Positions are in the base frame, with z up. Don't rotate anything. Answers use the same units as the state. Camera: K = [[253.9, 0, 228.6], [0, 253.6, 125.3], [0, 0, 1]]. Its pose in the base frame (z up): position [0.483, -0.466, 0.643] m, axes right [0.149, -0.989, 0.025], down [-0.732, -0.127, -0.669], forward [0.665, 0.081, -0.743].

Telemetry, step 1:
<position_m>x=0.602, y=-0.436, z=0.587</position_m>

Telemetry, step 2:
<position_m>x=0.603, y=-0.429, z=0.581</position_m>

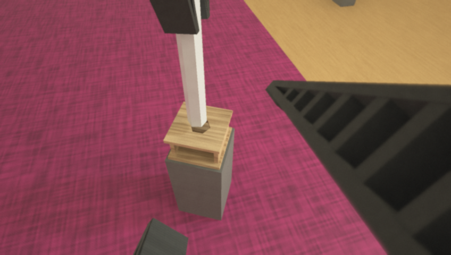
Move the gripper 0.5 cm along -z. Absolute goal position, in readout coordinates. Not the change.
x=0.603, y=-0.429, z=0.576
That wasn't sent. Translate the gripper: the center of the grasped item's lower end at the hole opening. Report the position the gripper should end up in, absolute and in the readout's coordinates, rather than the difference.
x=0.605, y=-0.430, z=0.574
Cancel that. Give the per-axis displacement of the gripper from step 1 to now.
x=0.001, y=0.007, z=-0.006
